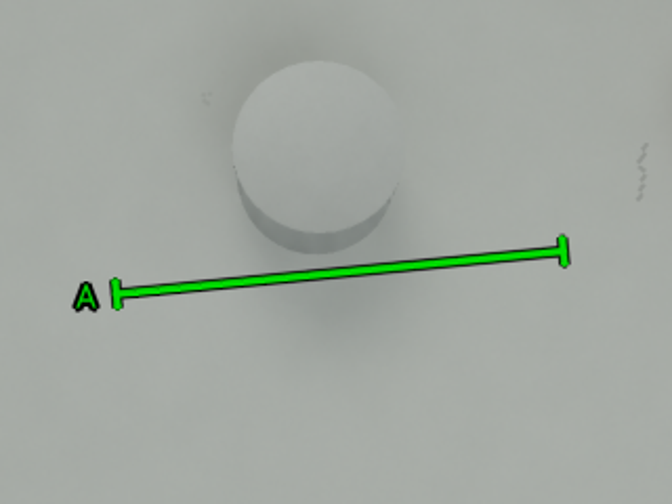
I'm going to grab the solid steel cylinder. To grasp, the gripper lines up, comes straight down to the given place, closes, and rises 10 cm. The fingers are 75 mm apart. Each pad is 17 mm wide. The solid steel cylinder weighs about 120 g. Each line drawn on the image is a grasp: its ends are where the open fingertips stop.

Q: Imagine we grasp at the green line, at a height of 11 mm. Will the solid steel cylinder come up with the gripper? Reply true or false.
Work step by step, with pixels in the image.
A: Open fingertips: (116, 294) and (563, 251)
Way in: clear.
The fingers overlap it by 14 mm from their tips.
They only catch its edge, so the first finger pushes it aside.
Answer: false
